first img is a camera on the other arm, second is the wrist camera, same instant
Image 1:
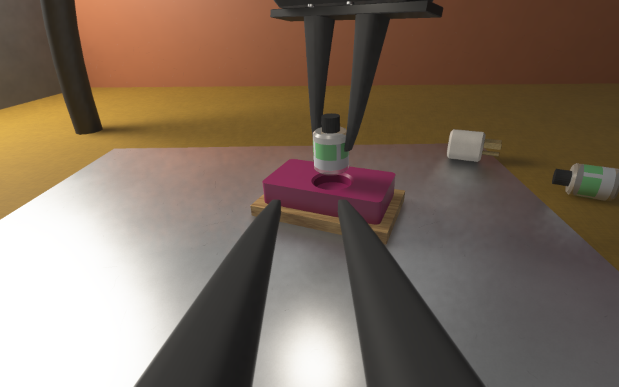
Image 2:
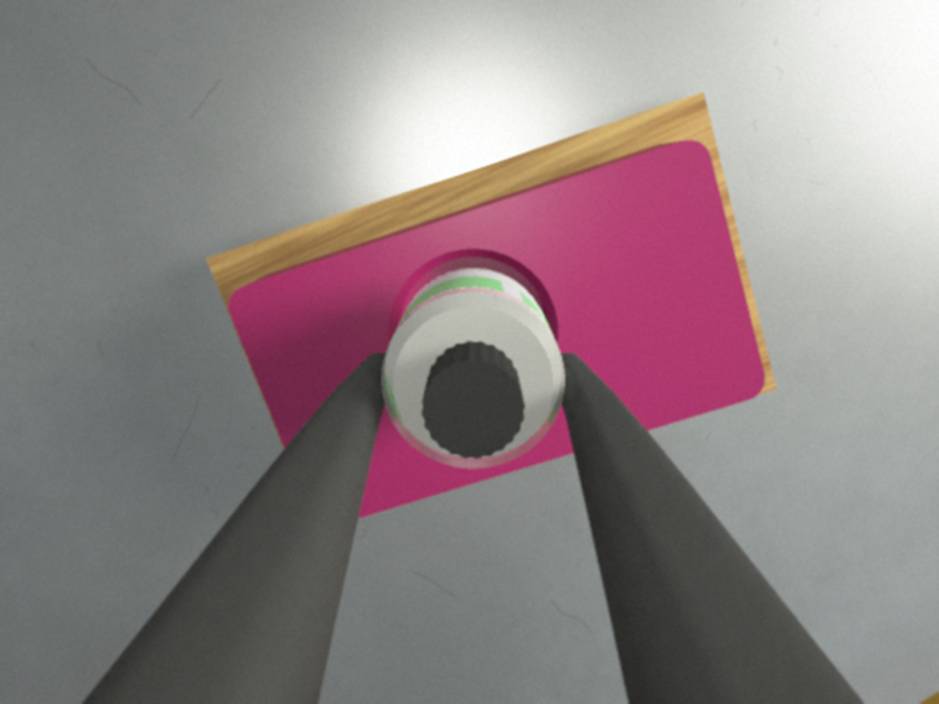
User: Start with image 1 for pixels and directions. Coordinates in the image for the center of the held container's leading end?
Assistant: (331, 169)
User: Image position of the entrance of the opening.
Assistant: (332, 180)
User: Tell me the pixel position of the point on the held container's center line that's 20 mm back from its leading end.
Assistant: (331, 146)
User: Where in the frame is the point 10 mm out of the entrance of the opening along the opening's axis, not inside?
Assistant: (332, 169)
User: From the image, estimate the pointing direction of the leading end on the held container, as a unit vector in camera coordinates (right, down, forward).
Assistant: [0.05, 0.88, 0.47]
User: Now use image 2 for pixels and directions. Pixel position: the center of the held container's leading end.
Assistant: (473, 339)
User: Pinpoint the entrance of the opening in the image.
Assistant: (473, 333)
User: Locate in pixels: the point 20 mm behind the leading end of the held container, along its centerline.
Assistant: (473, 364)
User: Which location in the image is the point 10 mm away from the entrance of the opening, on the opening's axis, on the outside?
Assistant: (473, 344)
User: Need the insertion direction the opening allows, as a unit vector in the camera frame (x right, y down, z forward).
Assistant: [0.00, -0.22, 0.97]
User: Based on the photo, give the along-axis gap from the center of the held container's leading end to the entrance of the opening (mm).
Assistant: 10.9
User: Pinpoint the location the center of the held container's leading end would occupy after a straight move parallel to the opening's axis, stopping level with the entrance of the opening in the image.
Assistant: (473, 328)
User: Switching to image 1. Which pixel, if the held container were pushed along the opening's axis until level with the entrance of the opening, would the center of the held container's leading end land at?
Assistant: (331, 180)
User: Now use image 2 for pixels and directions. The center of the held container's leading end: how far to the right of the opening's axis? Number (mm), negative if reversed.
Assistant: 0.0
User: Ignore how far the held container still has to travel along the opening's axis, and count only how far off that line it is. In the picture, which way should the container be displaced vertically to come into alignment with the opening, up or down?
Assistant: Down
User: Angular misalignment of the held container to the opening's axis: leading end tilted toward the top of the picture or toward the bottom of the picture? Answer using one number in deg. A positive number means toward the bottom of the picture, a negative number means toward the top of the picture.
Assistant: 0
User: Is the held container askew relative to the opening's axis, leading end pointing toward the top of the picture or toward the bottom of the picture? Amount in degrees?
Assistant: 0°
